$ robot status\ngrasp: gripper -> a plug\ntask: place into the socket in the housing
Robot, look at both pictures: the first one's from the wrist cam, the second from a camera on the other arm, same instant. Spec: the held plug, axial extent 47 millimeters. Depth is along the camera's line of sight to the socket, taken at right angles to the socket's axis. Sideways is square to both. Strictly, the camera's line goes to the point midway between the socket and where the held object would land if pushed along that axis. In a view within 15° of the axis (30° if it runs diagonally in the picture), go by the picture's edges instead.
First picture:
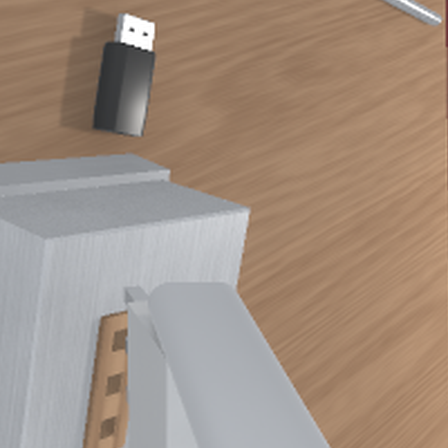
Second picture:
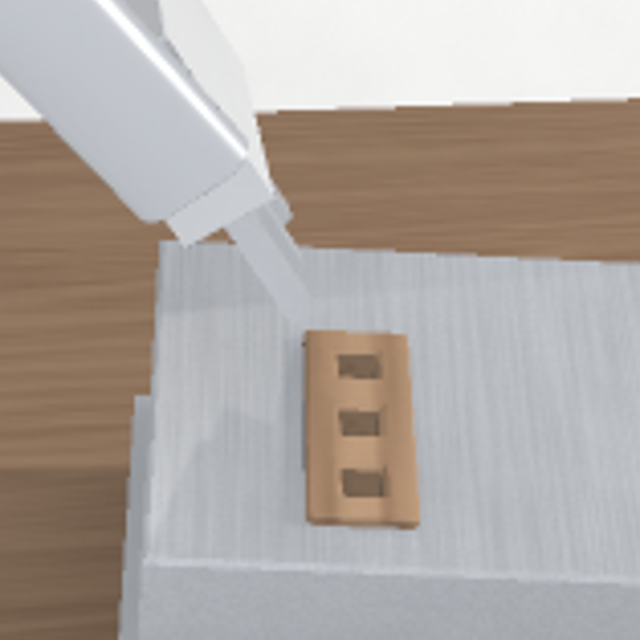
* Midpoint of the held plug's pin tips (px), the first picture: [133, 344]
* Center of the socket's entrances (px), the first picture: [115, 386]
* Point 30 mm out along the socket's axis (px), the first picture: [213, 445]
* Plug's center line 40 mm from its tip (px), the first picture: [192, 436]
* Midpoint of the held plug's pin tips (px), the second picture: [289, 263]
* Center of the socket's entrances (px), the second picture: [359, 419]
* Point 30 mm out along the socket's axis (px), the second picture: [379, 235]
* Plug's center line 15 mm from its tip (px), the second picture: [234, 181]
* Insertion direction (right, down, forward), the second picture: [-0.08, 0.78, 0.63]
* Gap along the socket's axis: 0.0115 m
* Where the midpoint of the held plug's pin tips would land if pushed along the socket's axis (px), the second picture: [284, 330]
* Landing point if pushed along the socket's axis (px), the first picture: [97, 324]
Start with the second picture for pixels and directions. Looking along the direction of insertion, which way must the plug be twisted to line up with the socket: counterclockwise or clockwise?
clockwise
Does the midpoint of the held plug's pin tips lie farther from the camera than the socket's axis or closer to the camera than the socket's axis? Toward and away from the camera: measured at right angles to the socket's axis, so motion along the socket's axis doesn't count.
Farther
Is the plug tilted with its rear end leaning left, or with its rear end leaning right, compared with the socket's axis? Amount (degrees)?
Left, 32°
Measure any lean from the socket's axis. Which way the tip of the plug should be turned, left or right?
It should be turned to the left.
